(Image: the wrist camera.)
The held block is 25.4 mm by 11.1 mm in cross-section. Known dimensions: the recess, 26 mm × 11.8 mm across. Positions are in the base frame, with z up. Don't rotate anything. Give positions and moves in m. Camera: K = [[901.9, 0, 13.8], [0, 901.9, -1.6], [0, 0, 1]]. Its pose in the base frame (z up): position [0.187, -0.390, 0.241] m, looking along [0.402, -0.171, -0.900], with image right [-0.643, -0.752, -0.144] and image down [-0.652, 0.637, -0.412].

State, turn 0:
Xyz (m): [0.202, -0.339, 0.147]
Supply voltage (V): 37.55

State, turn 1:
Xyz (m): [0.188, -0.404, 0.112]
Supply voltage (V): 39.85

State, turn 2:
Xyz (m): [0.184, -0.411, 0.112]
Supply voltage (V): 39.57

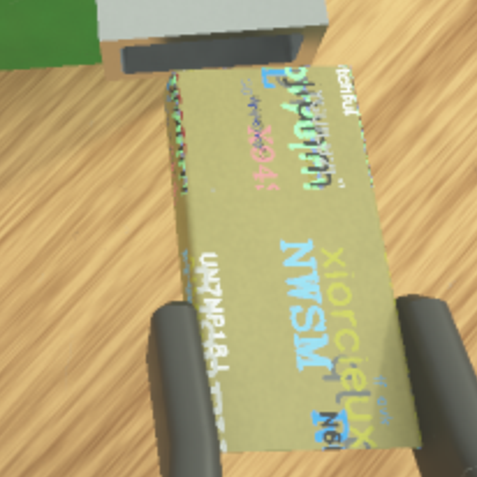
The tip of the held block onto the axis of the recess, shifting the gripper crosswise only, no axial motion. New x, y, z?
[0.188, -0.406, 0.114]
